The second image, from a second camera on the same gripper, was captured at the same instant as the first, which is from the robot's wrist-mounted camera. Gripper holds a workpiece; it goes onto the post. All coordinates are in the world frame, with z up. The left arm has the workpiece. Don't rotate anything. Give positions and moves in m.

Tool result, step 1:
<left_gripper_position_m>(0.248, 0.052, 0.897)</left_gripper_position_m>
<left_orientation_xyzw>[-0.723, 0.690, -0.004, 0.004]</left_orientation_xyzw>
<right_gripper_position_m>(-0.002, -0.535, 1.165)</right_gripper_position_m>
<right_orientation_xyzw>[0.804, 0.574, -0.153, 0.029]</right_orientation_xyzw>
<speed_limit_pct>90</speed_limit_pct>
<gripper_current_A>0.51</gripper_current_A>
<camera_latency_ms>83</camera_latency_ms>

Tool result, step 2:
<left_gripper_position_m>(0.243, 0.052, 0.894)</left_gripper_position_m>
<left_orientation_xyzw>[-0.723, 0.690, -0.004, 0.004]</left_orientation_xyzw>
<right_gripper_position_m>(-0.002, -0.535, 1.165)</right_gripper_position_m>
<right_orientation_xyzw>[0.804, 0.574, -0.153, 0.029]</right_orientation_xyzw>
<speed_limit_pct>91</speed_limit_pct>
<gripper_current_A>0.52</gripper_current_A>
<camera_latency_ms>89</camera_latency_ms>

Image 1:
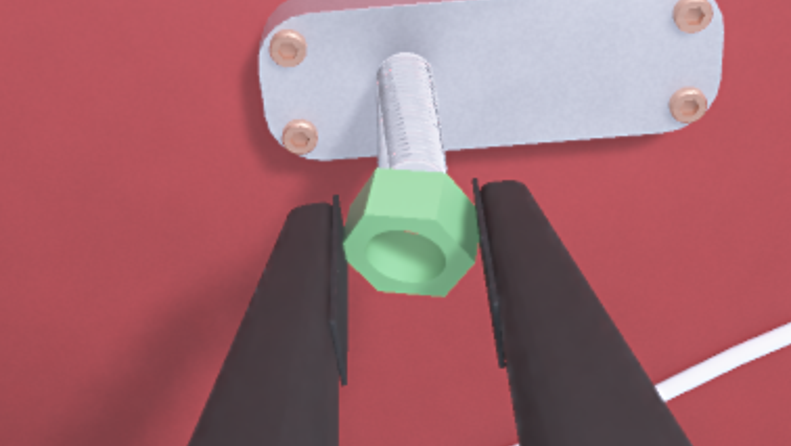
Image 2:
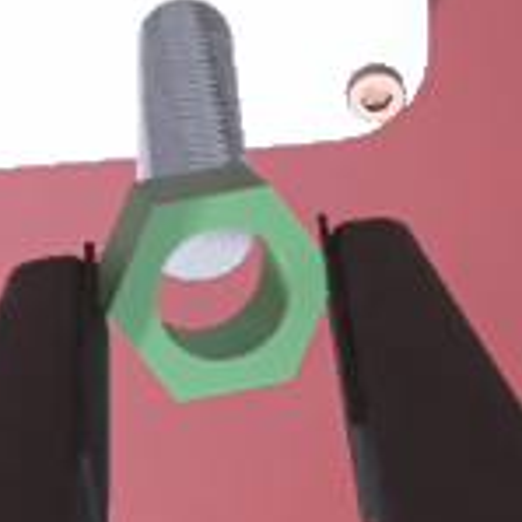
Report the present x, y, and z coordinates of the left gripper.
(0.243, 0.052, 0.894)

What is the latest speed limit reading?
91%

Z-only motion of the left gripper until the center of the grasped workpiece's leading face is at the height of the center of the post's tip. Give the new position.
(0.243, 0.052, 0.889)

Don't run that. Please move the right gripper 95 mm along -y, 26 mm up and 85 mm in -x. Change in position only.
(-0.085, -0.095, 0.026)
